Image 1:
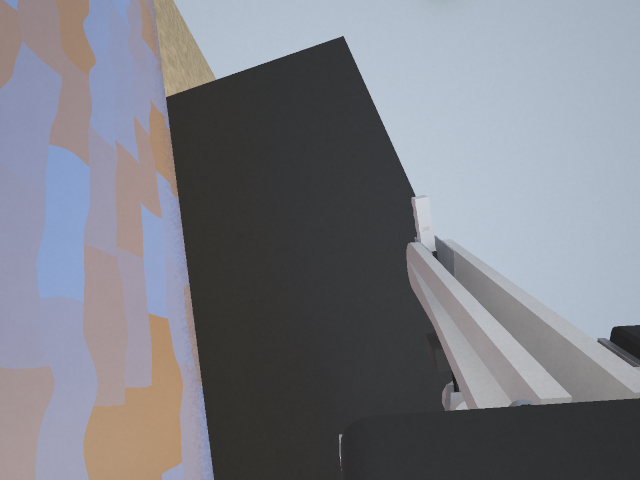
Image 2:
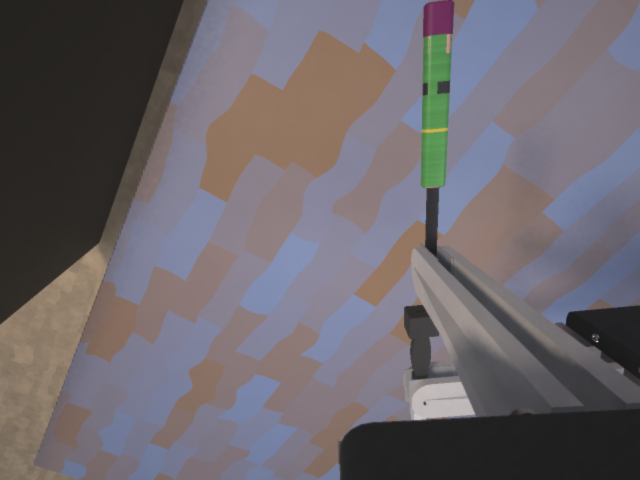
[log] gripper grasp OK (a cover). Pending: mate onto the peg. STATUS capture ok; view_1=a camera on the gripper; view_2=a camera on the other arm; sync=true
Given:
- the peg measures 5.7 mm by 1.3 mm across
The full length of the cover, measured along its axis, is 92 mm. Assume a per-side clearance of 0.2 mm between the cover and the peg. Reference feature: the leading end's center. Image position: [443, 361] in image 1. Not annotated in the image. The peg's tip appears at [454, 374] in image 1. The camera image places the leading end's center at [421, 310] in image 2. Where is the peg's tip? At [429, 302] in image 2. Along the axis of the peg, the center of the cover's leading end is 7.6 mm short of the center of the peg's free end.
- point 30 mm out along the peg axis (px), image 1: [448, 325]
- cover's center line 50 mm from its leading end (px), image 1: [431, 276]
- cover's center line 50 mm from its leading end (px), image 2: [419, 380]
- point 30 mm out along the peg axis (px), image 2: [427, 348]
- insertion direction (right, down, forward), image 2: [-0.09, -0.93, -0.37]
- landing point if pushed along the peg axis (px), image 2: [422, 299]
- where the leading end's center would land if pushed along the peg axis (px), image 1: [445, 373]
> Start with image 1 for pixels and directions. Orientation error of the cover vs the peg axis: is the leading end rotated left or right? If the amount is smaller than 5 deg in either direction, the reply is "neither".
neither
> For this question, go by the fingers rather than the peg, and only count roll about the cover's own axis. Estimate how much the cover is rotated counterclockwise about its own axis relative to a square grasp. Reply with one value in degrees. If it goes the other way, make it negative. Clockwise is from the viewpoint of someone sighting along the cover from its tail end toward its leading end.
0
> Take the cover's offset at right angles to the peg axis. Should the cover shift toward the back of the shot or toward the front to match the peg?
Toward the front
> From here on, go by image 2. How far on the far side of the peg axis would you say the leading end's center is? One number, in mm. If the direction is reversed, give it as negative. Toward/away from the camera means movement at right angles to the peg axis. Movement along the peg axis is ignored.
3.4
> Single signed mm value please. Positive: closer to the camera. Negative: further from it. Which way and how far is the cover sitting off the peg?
-3.4
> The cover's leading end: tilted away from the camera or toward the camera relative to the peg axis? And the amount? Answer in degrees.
toward, 1 deg
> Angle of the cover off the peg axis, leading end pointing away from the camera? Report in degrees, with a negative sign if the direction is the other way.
-1
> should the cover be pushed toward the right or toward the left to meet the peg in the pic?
toward the right
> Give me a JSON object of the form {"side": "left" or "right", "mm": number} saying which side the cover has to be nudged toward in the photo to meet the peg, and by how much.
{"side": "right", "mm": 3.7}
